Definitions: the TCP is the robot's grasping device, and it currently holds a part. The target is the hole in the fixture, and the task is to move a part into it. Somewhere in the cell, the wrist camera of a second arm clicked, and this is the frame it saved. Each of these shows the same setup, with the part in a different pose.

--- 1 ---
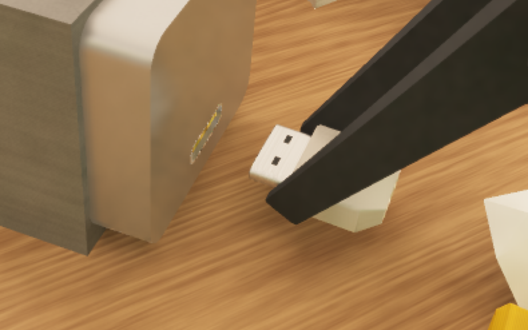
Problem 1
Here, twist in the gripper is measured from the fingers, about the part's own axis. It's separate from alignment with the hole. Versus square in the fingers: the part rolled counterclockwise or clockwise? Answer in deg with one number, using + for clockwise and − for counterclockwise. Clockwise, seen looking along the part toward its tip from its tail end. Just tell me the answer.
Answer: 0

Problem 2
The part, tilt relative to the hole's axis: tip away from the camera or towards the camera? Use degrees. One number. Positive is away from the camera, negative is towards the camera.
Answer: 1

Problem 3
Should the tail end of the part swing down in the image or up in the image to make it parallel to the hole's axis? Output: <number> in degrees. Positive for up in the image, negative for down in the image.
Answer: 2

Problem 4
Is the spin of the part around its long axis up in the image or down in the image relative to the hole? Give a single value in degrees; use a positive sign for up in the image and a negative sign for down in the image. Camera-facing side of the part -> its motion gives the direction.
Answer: 0

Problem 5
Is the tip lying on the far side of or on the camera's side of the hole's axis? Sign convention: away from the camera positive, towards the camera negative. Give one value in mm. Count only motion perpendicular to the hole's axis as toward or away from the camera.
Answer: 0.2

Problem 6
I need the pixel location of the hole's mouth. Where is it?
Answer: (207, 132)

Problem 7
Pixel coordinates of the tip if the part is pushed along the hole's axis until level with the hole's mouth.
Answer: (207, 133)

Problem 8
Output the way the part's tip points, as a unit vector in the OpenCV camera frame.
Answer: [-0.93, -0.30, 0.20]

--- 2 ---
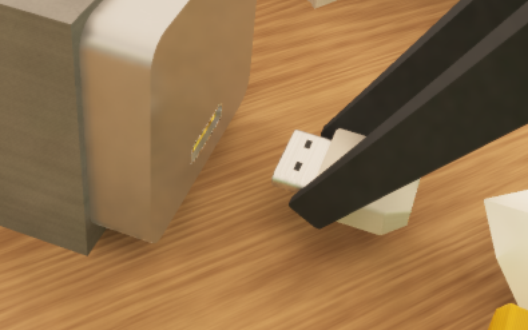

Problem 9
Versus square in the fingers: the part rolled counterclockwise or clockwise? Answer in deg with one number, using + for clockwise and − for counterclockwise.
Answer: 0

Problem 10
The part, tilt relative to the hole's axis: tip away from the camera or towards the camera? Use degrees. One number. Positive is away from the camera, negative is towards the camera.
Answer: 0

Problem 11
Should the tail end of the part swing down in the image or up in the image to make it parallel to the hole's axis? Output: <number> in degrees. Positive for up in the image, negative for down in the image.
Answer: 0

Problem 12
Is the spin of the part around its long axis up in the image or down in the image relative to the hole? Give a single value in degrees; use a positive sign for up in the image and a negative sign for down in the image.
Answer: 0

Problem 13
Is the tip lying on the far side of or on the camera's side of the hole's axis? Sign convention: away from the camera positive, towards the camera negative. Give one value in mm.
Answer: 0.0

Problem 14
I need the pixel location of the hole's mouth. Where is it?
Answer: (207, 132)

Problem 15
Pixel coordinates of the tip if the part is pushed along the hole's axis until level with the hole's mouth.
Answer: (207, 132)

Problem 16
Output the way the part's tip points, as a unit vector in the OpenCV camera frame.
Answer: [-0.95, -0.27, 0.18]

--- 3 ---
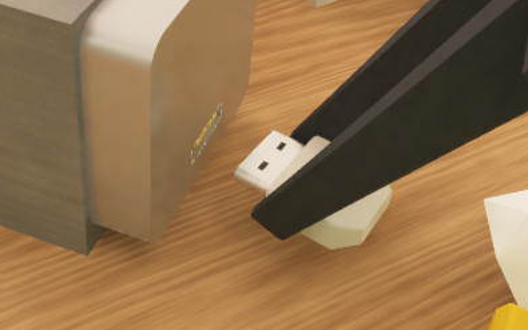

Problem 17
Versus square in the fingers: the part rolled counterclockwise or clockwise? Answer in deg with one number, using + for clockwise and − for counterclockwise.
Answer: 0

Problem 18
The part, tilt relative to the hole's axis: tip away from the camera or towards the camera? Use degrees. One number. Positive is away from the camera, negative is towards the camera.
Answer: 9

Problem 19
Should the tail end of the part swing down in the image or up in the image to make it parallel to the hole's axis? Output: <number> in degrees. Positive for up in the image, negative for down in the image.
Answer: 9

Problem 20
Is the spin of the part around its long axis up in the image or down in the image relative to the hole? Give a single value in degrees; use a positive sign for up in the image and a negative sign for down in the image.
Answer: 1

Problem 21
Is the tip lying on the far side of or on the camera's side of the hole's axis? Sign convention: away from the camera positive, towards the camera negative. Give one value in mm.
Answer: -5.1

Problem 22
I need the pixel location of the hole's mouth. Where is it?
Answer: (207, 132)

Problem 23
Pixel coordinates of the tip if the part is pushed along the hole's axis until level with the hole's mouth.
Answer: (200, 137)

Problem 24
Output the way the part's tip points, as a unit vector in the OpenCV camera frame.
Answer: [-0.86, -0.38, 0.34]

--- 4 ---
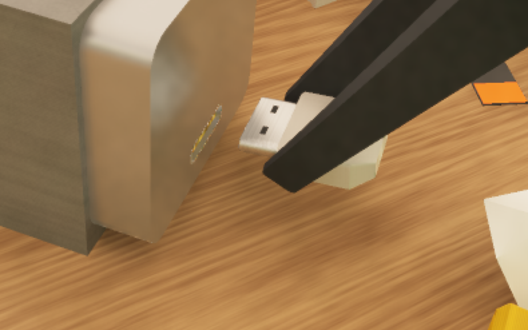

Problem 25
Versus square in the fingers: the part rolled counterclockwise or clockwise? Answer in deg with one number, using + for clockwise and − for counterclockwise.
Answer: 1

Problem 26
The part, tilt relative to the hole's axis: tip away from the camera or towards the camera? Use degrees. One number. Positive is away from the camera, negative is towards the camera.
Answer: 3

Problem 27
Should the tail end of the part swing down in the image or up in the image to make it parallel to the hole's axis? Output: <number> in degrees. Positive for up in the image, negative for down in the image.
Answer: -5

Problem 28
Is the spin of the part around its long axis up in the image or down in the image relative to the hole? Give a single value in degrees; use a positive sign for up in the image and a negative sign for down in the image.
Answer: 0

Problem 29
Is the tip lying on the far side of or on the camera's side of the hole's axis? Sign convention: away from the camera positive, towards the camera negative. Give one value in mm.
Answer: 0.5

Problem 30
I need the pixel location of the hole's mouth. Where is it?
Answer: (207, 132)

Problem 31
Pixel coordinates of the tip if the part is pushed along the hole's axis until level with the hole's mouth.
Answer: (214, 111)

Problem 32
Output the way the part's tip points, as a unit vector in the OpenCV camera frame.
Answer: [-0.96, -0.17, 0.22]

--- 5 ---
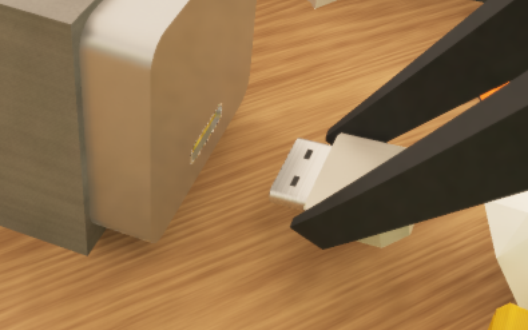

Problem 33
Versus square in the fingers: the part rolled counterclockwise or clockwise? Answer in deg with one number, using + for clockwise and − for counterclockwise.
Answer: 0

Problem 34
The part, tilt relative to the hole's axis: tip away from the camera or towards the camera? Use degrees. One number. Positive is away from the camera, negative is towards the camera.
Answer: 12

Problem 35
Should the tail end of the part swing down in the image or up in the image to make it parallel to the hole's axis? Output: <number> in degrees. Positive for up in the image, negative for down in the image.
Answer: -3

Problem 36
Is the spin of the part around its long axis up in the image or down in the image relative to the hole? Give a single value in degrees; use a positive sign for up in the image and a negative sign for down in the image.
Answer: -11

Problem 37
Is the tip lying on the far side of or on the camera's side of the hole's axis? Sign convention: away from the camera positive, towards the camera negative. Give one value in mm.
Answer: -5.9

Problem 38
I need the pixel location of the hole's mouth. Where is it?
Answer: (207, 132)

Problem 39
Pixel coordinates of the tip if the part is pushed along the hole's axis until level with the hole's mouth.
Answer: (198, 142)

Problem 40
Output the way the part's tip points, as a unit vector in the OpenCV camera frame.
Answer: [-0.91, -0.17, 0.37]

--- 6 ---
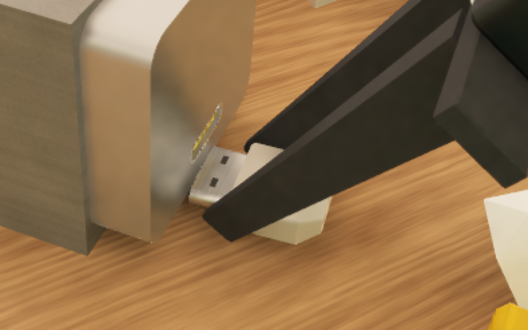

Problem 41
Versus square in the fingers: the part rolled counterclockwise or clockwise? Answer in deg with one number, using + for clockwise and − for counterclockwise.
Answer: 0

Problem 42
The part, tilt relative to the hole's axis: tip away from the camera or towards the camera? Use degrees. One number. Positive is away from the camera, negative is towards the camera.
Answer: -2

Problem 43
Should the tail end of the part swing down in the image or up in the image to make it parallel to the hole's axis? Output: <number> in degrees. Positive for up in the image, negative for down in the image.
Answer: -4

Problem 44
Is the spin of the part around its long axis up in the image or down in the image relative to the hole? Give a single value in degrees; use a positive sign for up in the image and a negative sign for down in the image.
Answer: 0

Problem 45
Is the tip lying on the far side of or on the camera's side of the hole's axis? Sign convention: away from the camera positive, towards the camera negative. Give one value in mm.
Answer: 4.7

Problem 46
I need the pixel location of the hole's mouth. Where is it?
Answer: (207, 132)

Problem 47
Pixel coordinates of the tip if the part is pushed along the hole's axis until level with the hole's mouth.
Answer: (198, 172)

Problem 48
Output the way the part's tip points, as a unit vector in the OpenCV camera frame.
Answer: [-0.97, -0.21, 0.14]

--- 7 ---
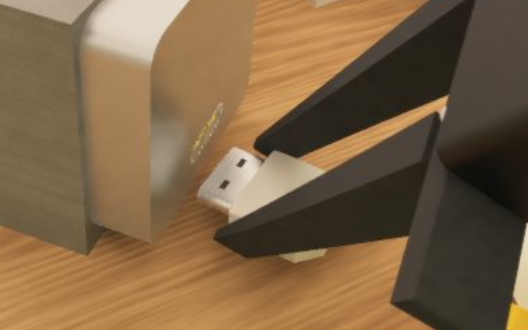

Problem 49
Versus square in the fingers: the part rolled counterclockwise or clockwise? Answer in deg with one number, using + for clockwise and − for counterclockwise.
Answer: 16

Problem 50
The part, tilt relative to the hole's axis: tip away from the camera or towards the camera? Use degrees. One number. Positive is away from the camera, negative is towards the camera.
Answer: 6

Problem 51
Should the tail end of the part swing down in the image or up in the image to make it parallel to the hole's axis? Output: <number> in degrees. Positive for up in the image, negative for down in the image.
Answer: 6

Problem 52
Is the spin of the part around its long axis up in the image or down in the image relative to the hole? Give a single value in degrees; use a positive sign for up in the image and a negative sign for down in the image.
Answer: -2

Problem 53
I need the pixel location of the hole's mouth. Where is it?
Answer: (207, 132)

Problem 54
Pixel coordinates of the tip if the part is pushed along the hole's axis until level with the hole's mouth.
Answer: (196, 166)

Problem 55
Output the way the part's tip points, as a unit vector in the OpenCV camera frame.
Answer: [-0.89, -0.35, 0.29]

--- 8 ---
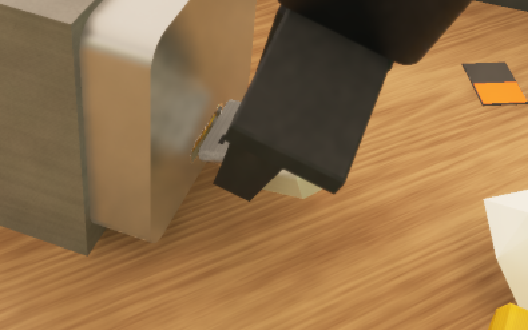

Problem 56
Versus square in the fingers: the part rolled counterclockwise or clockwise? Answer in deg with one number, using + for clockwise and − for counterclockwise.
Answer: 7

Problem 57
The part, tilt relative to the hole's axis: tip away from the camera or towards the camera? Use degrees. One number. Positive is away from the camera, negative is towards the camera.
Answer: 14

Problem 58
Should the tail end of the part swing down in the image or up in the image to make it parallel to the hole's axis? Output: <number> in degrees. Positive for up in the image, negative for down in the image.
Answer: -5

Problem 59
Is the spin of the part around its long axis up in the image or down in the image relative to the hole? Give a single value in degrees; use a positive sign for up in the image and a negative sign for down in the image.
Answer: -11

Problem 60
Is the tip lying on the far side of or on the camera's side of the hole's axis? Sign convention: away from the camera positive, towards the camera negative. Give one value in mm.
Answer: -1.7

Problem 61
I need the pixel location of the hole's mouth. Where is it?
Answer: (207, 132)

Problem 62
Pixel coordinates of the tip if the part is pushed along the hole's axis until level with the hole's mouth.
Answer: (207, 126)

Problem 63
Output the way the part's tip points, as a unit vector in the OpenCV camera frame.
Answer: [-0.90, -0.13, 0.41]
